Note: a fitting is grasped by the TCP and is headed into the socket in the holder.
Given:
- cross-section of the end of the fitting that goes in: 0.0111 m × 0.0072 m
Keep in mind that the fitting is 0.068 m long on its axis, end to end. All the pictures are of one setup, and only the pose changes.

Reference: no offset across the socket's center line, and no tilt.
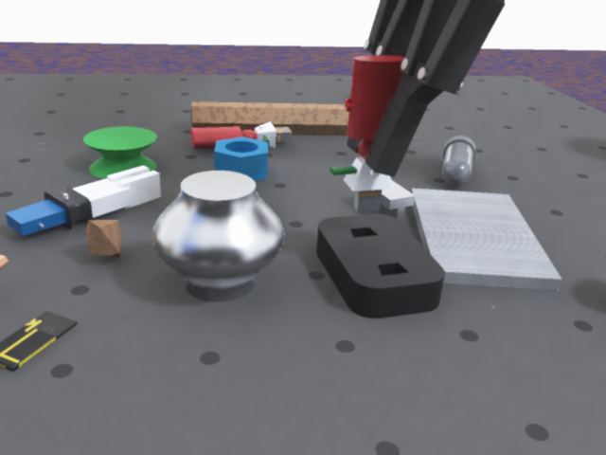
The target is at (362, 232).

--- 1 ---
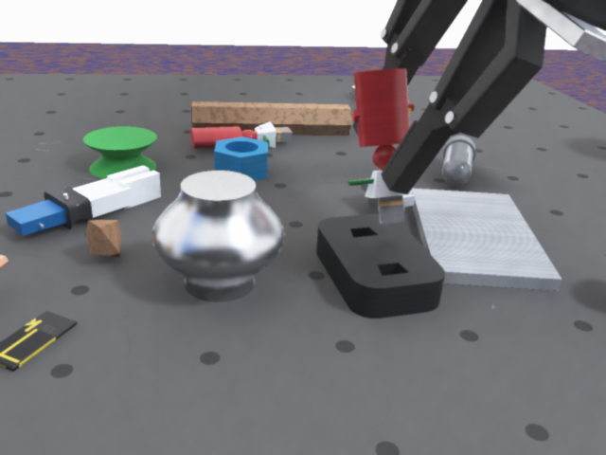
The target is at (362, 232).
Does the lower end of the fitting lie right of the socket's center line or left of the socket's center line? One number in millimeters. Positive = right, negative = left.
12
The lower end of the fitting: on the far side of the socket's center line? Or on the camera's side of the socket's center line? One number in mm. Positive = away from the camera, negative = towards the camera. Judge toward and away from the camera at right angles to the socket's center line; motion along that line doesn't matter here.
0
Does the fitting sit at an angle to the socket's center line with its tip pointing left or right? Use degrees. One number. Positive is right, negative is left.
10.8
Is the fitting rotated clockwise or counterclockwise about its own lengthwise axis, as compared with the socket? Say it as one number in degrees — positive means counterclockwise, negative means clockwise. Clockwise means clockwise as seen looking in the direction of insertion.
-6.9
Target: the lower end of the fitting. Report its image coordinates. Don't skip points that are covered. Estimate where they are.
(390, 222)

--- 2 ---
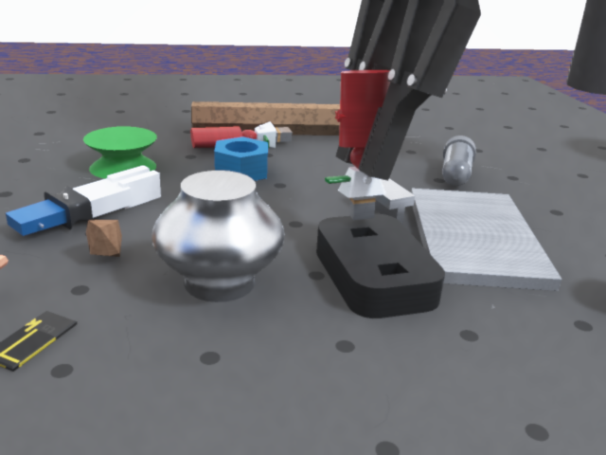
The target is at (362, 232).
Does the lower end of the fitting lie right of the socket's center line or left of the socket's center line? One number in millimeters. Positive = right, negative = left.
-2
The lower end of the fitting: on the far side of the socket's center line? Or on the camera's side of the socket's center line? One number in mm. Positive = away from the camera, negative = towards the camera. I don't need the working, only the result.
10
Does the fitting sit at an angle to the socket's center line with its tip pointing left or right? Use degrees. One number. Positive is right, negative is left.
3.5
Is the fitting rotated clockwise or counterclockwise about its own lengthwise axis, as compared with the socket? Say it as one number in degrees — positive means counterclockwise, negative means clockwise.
3.2
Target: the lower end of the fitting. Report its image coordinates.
(360, 217)

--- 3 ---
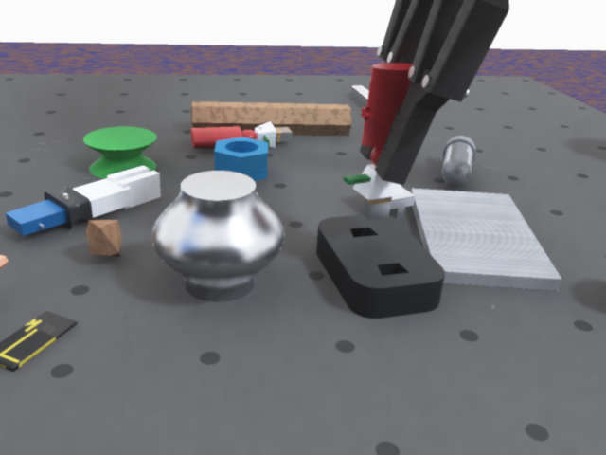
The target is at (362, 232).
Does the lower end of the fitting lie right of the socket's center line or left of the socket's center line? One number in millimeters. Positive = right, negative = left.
4
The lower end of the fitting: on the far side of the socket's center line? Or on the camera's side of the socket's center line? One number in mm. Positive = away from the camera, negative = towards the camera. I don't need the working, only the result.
-1
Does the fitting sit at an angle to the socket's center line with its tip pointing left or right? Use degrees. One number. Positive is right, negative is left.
-2.1
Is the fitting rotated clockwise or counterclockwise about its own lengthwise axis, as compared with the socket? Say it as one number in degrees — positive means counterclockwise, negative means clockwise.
11.9
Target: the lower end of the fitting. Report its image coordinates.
(374, 216)

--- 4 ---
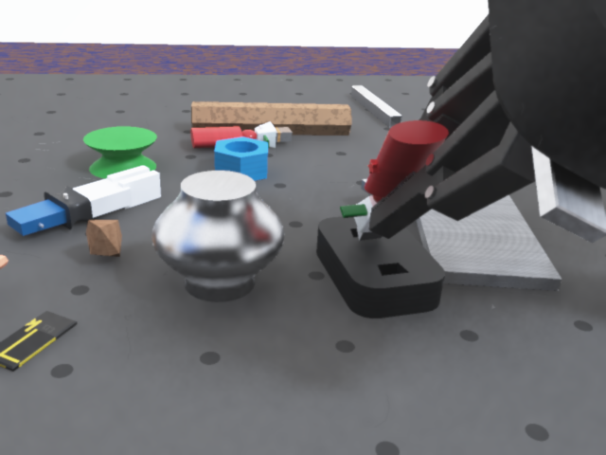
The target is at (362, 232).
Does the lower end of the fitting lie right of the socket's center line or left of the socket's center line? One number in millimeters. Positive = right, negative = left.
2
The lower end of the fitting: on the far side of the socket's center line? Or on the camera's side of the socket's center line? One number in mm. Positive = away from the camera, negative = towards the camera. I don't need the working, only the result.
-5
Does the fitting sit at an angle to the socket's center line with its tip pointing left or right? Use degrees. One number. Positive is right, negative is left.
-12.3
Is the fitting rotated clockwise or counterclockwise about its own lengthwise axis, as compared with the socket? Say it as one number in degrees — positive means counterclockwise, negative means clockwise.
2.0
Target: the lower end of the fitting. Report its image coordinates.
(367, 233)

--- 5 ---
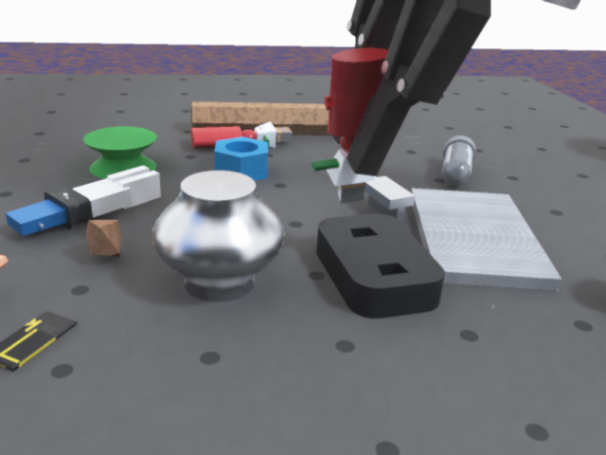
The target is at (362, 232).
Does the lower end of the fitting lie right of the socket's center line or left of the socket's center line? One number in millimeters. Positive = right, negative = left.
-8
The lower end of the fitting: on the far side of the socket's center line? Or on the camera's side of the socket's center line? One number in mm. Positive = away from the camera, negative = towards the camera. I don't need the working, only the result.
-1
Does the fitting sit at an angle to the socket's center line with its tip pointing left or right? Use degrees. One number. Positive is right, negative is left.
0.0
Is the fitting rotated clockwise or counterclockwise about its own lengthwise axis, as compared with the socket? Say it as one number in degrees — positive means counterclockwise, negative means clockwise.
0.0
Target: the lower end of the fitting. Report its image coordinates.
(349, 197)

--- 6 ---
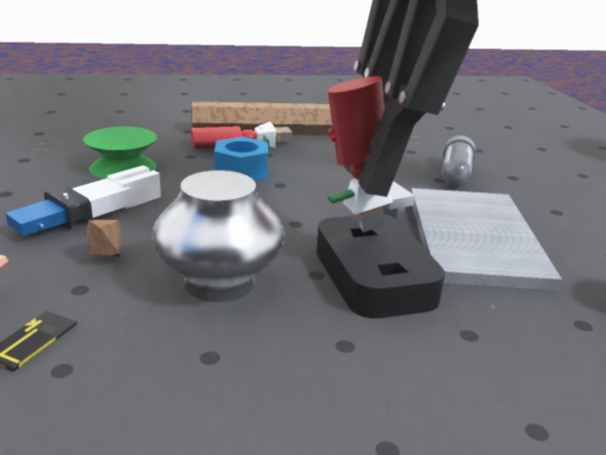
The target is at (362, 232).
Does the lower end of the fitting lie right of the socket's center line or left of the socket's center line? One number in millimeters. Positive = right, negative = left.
3
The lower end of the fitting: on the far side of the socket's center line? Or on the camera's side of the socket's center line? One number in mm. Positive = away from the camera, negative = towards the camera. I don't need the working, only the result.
1
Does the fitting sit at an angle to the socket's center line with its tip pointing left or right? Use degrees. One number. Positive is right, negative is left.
11.0
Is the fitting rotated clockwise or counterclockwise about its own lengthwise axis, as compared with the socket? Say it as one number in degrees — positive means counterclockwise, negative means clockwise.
5.0
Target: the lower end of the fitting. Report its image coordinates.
(370, 225)

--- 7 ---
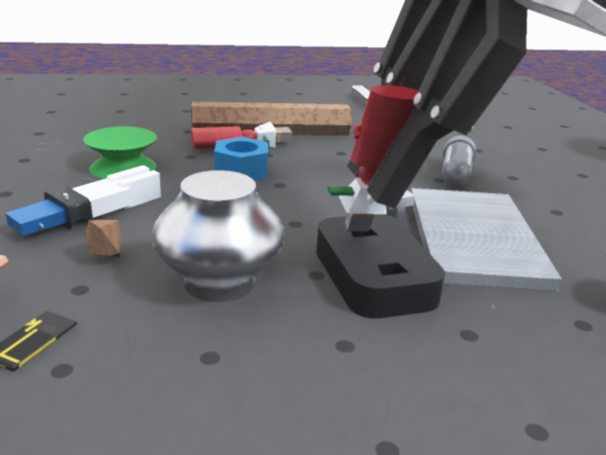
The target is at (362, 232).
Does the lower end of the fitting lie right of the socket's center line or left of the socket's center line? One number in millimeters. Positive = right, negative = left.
-4
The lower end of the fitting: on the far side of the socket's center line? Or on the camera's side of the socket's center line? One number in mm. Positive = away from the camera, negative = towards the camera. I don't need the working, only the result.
-2
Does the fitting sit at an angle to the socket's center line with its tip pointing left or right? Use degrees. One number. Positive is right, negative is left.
-9.9
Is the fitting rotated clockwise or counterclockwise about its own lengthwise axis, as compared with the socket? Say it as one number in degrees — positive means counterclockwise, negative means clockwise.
-0.6
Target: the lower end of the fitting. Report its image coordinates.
(355, 226)
